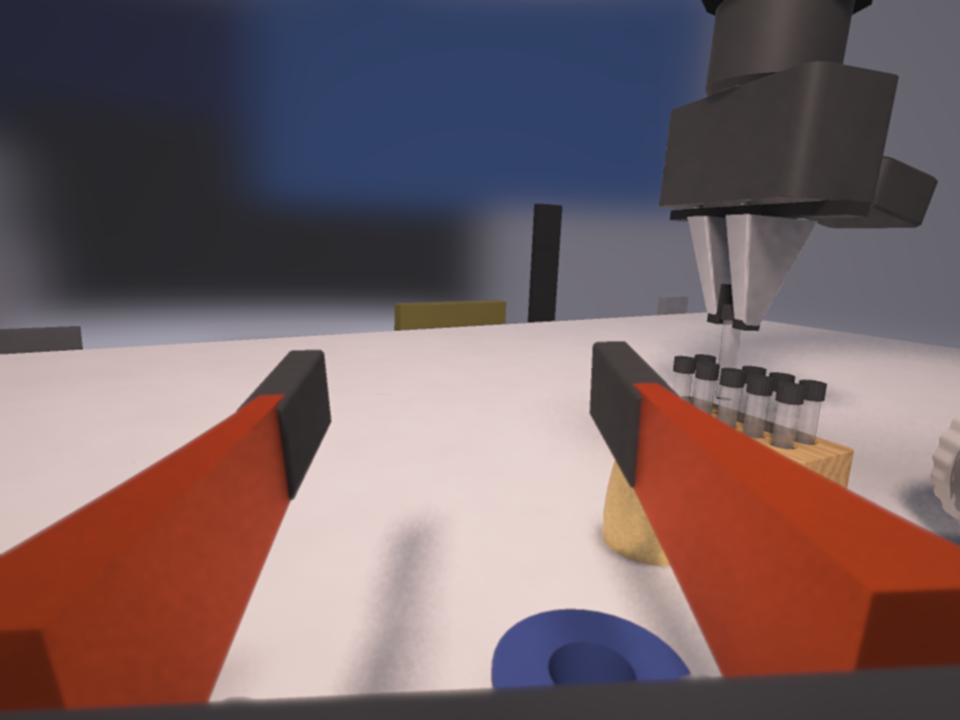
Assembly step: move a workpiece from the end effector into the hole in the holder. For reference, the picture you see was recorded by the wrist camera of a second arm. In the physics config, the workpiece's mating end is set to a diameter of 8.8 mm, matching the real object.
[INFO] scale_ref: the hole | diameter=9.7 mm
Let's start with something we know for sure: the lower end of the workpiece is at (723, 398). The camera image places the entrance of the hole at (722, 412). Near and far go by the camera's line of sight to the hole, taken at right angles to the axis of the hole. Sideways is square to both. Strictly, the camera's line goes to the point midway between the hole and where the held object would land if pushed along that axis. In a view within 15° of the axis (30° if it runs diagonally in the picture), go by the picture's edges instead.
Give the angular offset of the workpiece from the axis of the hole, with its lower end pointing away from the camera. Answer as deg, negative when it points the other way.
-1
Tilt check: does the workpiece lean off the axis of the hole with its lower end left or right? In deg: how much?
right, 1°
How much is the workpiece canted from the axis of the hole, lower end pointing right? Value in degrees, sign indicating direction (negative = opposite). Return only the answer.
1
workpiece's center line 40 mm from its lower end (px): (732, 320)
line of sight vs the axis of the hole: 75°
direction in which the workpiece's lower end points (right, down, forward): [-0.03, 0.98, 0.18]
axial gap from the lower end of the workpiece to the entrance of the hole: 7.6 mm
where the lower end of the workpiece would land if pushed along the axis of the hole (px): (722, 412)
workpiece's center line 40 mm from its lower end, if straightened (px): (734, 321)
